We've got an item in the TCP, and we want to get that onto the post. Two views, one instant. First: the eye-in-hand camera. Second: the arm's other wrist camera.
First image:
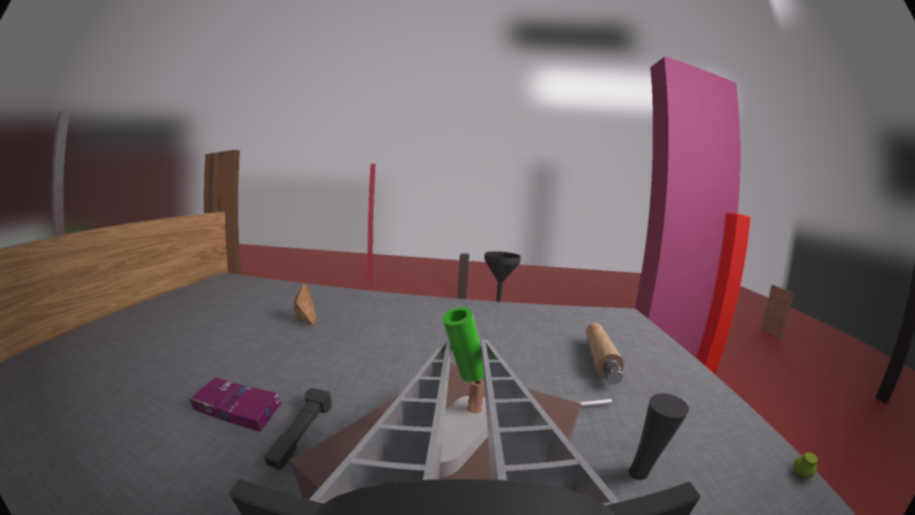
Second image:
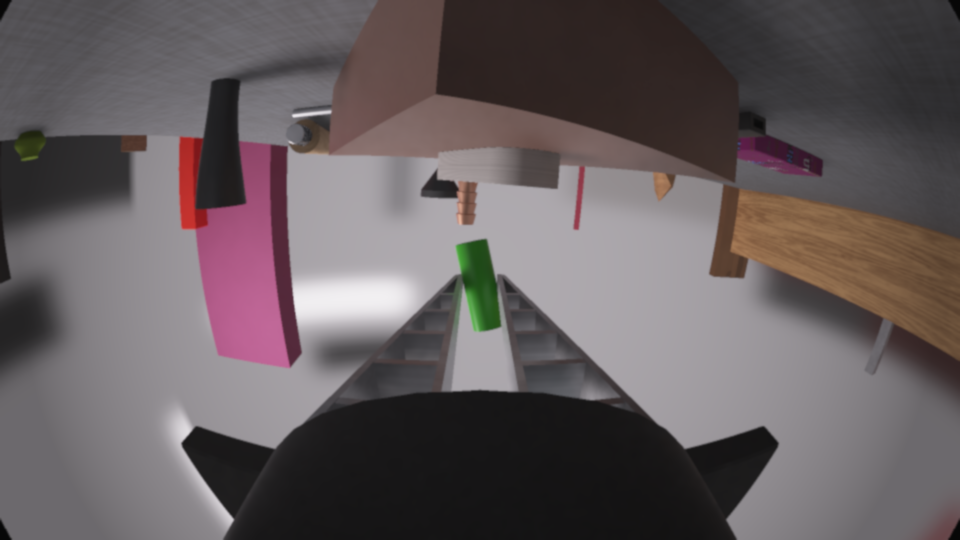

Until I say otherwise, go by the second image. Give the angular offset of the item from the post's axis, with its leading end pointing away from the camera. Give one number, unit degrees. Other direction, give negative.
14
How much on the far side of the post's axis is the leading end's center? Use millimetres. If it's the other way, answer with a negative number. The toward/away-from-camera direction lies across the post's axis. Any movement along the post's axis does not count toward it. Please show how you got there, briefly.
The second image: leading end at (471, 242), post at (465, 223)
The first image: leading end at (473, 372), post at (477, 382)
Let g be the gap along the axis, d the offset away from the second image's camera, and s the offset to the right in the second image
s ≈ 2.8 mm
In the second image it looks 7.7 mm out along the axis: 0.99 g - 0.14 d = 7.7
In the first image it looks 4.9 mm out along the axis: 0.84 g + 0.54 d - 0.03 s = 4.9
Solving: g = 7.4 mm, d = -2.4 mm
Answer: -2.4
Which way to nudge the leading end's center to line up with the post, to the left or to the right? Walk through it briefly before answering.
Leading end at (471, 242), post at (465, 223)
Gap along the axis ≈ 7.4 mm
Pushed straight on, it lands at (472, 224)
Its miss has a component of 6.6 px to the right
Scale that way ≈ 2.34 px/mm
Offset = 6.6 / 2.34 = 2.8 mm
Answer: Left
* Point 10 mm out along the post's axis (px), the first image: (479, 366)
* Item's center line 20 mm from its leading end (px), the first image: (465, 344)
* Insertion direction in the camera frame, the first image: [-0.06, 0.98, 0.19]
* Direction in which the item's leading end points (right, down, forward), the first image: [0.22, 0.89, 0.40]
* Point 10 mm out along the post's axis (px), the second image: (464, 246)
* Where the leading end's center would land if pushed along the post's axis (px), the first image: (472, 384)
